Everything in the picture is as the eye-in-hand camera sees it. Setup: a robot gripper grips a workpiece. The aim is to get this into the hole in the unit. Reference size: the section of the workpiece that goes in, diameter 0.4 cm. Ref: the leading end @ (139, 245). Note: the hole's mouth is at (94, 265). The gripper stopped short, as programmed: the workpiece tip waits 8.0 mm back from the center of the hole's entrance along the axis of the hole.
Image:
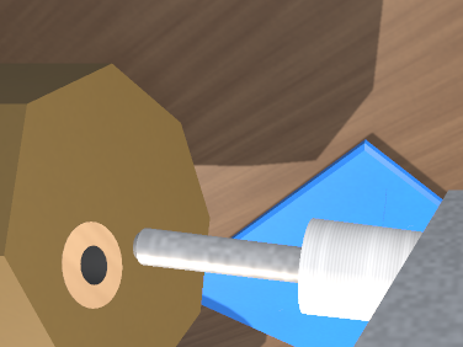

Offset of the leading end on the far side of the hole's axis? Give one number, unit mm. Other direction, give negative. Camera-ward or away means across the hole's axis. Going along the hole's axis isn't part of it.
-4
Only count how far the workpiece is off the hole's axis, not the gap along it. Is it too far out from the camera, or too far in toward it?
Too far in toward the camera, 4 mm.
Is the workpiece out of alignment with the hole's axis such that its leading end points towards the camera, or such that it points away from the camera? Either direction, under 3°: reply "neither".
Towards
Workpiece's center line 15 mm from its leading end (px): (281, 262)
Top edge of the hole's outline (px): (93, 245)
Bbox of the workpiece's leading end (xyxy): [133, 232, 145, 258]
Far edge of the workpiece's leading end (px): (145, 245)
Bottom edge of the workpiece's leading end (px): (138, 258)
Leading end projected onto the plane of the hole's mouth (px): (68, 244)
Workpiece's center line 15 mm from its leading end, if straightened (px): (275, 248)
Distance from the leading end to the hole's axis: 5 mm
